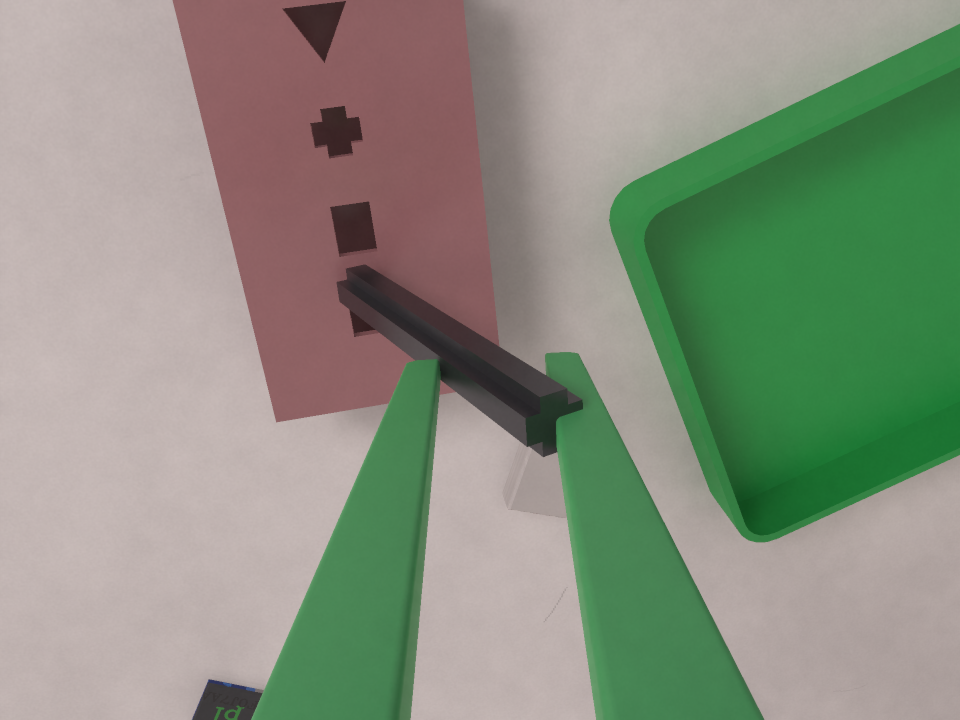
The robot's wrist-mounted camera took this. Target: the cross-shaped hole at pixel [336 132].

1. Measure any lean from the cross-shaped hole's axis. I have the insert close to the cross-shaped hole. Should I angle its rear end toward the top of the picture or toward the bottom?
Bottom

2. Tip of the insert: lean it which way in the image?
Right

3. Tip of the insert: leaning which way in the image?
Left

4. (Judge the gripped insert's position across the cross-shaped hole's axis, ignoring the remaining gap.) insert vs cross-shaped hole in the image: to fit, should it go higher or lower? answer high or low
high

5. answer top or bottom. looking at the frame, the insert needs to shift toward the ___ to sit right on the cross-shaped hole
top

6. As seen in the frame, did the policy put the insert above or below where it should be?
Below

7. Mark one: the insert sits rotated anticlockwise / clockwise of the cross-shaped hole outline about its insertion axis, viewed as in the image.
clockwise

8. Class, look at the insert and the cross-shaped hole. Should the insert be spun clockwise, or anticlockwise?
anticlockwise

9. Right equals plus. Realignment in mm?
-2.3 mm

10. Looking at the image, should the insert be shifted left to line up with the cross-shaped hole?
Yes

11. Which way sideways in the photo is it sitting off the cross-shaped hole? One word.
right
